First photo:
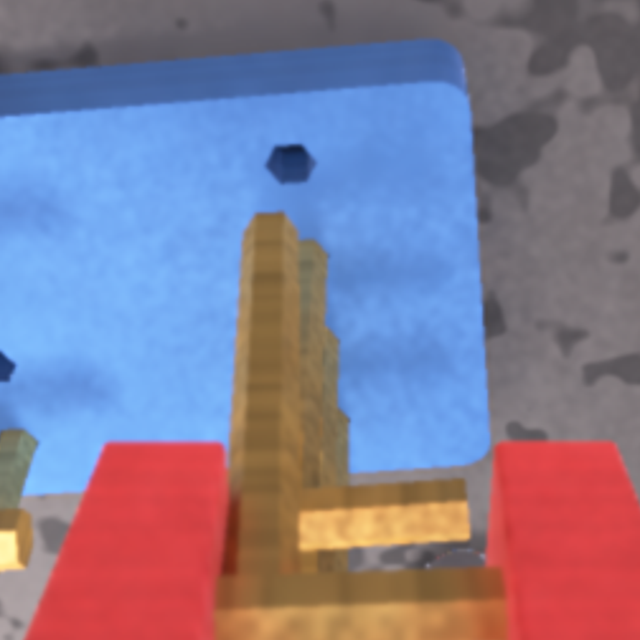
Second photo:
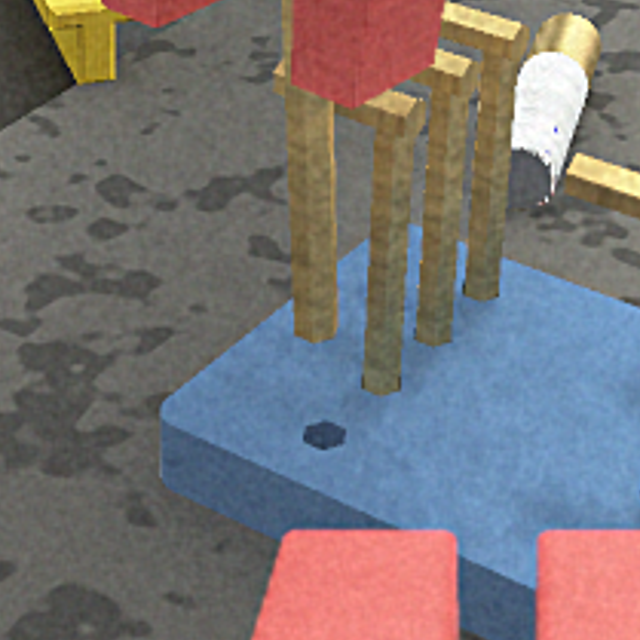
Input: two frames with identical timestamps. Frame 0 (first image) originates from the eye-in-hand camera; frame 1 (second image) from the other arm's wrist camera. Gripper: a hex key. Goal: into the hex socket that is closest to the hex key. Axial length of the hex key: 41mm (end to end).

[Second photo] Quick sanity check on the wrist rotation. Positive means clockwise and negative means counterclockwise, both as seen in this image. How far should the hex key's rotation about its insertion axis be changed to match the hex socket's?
-5°
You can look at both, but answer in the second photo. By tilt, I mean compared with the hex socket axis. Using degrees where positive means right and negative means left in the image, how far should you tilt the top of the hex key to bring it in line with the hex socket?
3°
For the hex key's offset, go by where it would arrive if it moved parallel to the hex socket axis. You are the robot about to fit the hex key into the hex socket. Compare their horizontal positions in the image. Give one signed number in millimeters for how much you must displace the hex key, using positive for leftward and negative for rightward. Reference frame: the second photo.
-1 mm
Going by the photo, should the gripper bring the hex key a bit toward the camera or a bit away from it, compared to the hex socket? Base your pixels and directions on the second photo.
A bit away from the camera, 3 mm.
